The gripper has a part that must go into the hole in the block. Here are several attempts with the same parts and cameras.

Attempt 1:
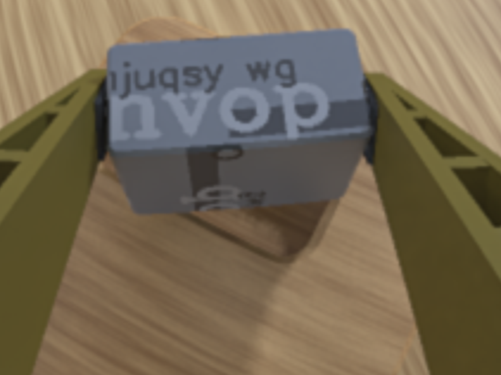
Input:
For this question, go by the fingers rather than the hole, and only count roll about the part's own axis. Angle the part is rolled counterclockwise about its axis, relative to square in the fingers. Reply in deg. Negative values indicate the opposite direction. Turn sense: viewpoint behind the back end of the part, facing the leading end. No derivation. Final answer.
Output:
+6
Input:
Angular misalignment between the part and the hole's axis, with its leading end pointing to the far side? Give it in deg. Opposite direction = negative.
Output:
0
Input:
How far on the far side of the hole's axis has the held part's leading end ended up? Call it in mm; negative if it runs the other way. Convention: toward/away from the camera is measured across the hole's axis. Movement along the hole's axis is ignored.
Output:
-3.9
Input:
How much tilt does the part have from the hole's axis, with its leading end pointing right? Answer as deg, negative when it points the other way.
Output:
0
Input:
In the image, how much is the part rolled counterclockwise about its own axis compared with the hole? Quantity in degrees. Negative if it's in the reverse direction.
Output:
+32
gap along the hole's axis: 3.8 mm

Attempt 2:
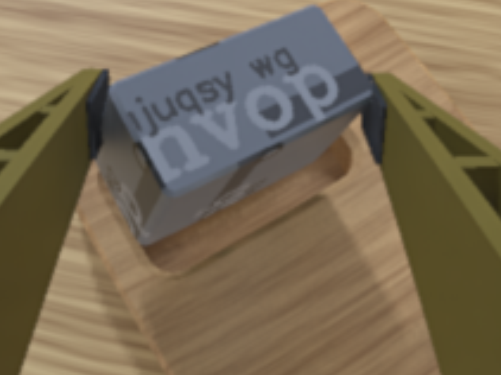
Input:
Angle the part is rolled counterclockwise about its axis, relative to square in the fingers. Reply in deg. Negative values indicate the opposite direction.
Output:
+32
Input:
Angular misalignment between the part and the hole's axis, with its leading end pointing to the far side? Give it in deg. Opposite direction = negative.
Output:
0
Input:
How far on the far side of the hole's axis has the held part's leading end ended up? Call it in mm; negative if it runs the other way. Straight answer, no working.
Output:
-2.1
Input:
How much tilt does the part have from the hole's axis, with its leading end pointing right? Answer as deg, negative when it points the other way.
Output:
-14
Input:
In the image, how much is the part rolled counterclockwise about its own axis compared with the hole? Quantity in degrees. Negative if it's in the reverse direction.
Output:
0
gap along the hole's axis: 9.9 mm

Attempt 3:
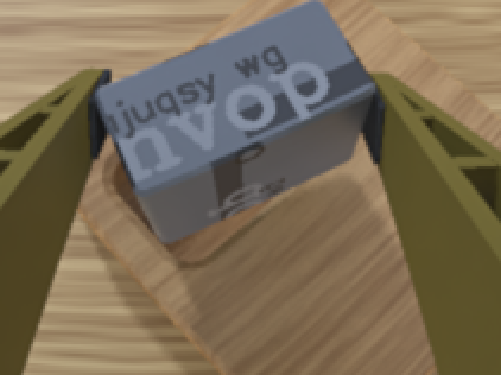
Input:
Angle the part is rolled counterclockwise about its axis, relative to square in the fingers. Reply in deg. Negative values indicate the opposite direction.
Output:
+26
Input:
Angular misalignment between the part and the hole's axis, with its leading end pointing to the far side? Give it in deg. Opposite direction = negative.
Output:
-1
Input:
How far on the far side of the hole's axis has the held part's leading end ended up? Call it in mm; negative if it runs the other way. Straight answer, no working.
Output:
-6.2
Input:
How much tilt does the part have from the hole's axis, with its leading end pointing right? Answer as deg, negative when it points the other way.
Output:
+4
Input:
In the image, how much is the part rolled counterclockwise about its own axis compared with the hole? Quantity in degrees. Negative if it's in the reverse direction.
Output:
-18
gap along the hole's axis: 10.8 mm

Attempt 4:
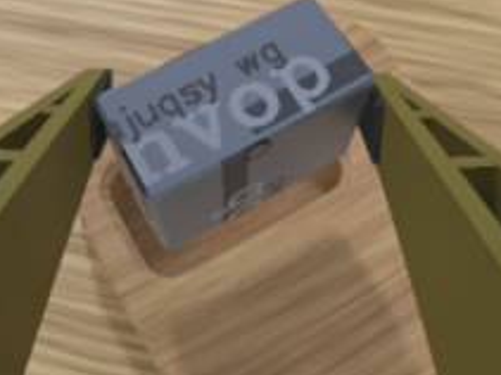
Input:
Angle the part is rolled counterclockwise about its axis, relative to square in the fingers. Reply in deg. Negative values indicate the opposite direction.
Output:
+31
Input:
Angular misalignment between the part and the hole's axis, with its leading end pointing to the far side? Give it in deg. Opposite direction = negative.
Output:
0
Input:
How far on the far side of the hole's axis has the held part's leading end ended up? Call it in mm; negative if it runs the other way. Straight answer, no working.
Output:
-2.9
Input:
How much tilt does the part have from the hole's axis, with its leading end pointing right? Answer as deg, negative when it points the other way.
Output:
0
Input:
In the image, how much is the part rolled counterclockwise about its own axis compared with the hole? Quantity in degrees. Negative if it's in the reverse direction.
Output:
0
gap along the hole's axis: 17.5 mm

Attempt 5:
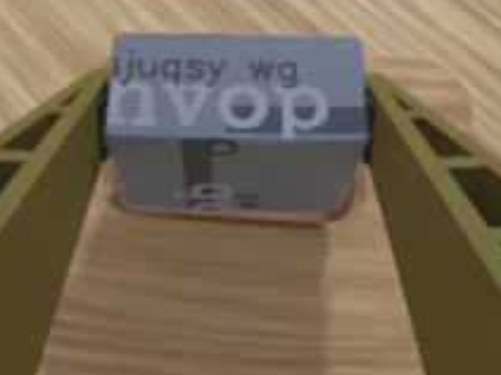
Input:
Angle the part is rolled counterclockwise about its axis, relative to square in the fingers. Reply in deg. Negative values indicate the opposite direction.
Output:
0
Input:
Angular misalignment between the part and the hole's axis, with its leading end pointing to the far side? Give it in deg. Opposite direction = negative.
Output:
-2
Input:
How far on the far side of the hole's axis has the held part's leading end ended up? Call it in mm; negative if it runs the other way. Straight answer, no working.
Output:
-4.9
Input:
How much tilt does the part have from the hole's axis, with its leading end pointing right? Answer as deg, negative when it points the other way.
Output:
-1
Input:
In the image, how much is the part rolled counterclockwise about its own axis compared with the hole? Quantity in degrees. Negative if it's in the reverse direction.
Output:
+3
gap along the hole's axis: 4.7 mm
